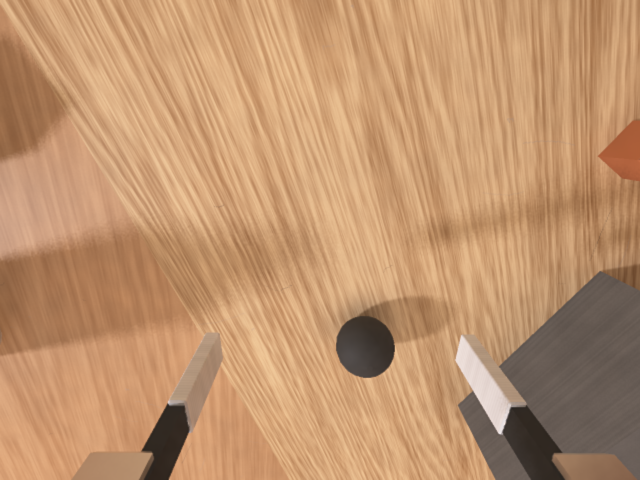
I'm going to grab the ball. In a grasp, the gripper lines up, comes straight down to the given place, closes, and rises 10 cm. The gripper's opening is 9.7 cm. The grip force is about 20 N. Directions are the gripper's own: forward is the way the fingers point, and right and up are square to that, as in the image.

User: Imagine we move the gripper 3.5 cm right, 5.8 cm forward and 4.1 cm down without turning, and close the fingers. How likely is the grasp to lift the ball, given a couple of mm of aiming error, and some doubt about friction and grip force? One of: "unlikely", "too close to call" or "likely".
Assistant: likely
